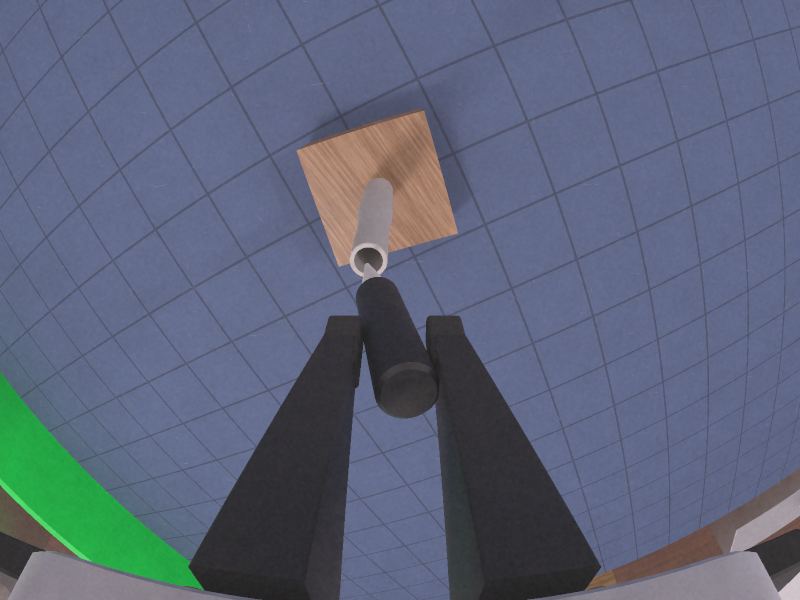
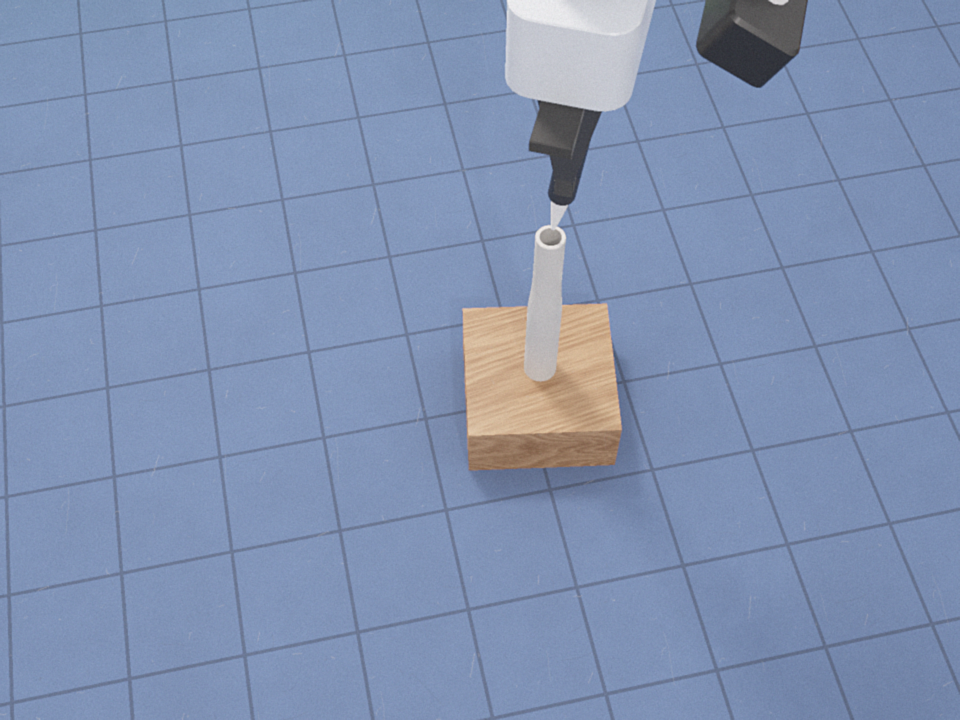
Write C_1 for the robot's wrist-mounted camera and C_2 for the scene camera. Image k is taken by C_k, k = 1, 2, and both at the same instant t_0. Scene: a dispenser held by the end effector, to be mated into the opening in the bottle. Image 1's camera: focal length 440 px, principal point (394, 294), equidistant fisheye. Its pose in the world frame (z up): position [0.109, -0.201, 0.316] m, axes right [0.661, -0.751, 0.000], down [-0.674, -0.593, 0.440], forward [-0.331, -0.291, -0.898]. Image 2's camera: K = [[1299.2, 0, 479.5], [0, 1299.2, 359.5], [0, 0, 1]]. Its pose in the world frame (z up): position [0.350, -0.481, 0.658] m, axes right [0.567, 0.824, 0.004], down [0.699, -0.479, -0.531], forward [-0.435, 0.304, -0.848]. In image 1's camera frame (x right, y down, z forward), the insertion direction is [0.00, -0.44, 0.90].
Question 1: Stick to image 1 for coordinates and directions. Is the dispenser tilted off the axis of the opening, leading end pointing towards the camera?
No

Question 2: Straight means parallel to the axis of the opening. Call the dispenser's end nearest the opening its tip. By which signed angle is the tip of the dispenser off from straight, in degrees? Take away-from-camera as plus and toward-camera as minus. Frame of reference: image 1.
+7°
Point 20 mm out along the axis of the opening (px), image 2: (552, 210)
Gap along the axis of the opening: 6.9 mm

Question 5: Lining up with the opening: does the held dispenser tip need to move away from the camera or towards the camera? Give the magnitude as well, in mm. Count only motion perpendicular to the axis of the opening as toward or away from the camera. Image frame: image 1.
0.9 mm away
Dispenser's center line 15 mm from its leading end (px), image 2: (557, 213)
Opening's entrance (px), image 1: (368, 260)
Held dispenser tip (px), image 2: (553, 228)
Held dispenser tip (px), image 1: (367, 265)
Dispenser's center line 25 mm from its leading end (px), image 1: (374, 288)
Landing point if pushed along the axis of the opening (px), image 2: (552, 237)

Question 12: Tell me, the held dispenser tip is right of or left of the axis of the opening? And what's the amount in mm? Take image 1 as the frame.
0.2 mm left

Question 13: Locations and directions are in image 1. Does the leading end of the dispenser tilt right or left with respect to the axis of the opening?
Left

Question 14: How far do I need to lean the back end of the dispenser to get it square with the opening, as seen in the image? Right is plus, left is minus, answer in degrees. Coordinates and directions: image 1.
-8°
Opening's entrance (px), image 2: (550, 237)
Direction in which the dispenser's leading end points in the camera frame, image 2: [-0.06, 0.38, 0.92]
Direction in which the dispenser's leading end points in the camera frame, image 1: [-0.15, -0.34, 0.93]
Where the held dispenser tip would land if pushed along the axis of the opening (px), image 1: (368, 258)
